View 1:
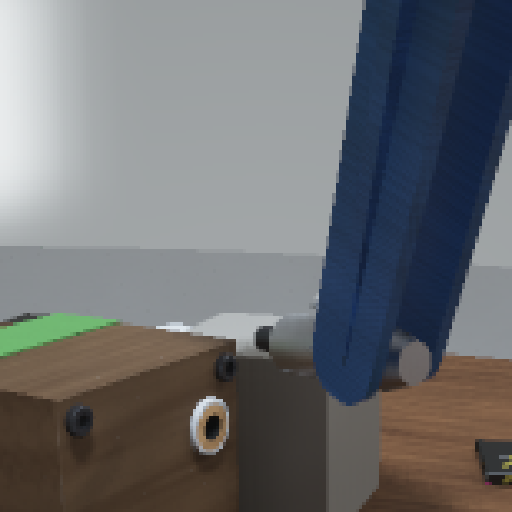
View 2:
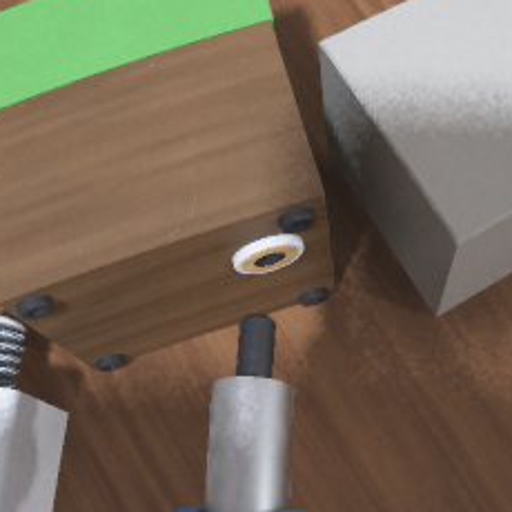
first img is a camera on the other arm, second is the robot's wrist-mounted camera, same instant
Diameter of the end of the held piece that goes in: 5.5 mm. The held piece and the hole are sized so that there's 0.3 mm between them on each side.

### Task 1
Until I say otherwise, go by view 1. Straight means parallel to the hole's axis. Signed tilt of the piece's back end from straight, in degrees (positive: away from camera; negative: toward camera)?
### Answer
-20°

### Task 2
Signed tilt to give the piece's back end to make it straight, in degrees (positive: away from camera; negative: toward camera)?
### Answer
+20°

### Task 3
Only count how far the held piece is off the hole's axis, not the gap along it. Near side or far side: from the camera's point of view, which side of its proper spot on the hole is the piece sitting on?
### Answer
Near side

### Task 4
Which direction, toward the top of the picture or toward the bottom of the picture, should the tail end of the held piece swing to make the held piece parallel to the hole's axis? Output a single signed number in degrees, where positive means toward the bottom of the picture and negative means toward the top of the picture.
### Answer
-1
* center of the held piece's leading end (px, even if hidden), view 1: (262, 338)
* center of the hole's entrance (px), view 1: (212, 427)
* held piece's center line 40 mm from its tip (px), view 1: (386, 358)
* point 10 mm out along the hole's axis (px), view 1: (248, 434)
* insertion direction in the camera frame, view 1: [-0.82, -0.22, 0.54]
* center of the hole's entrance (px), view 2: (270, 259)
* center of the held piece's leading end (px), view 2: (258, 317)
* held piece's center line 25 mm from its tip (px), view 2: (248, 482)
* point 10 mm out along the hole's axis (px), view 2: (285, 309)
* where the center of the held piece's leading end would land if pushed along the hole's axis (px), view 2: (229, 218)
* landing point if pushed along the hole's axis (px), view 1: (198, 329)

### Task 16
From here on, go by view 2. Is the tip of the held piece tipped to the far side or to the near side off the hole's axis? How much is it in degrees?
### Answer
far side, 5°

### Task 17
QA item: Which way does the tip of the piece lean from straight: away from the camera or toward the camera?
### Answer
The tip leans 5° away from the camera.
